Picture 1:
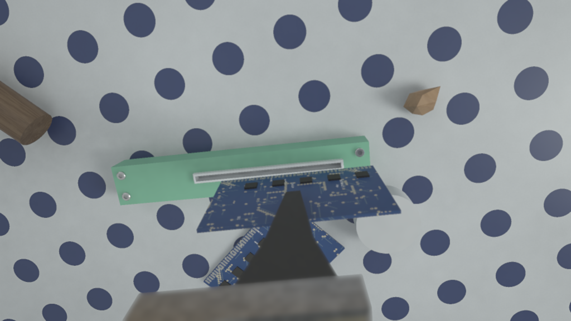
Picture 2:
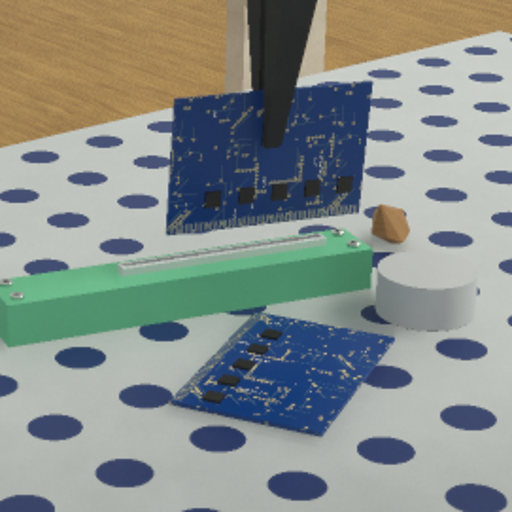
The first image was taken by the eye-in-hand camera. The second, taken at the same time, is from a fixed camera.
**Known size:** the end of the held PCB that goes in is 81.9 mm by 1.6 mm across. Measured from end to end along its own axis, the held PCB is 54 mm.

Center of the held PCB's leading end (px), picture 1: (296, 174)
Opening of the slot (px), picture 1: (267, 172)
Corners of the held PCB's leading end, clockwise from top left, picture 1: (224, 180), (369, 165), (369, 168), (225, 183)
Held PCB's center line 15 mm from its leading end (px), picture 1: (296, 184)
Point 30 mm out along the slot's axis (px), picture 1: (260, 190)
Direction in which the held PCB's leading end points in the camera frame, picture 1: [0.02, -0.31, 0.95]
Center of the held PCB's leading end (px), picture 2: (263, 223)
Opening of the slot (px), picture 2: (223, 250)
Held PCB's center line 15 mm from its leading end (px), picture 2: (266, 187)
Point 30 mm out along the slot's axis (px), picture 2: (224, 176)
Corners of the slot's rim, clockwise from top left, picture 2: (122, 263), (317, 234), (321, 236), (125, 266)
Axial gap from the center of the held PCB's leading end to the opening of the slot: 8.6 mm
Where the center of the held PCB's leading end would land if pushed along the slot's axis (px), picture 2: (263, 244)
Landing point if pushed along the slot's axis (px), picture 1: (296, 169)
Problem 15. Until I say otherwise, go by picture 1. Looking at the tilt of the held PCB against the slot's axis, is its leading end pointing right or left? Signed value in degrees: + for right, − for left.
-3
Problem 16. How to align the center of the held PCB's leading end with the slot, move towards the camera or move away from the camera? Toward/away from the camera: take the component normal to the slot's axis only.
Away
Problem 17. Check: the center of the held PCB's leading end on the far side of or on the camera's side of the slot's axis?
Camera's side
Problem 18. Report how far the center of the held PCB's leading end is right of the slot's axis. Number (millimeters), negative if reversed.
16.0
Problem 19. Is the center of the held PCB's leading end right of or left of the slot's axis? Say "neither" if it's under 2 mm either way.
Right
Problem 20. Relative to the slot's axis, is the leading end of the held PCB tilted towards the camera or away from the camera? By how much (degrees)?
2° towards
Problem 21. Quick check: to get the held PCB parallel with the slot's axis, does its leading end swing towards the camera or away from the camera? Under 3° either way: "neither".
neither
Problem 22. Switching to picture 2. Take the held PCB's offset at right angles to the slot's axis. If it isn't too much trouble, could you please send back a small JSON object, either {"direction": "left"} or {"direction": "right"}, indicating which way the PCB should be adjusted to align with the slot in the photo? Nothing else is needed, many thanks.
{"direction": "left"}
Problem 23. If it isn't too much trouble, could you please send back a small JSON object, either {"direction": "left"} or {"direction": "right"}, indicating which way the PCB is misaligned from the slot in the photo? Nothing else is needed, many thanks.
{"direction": "right"}
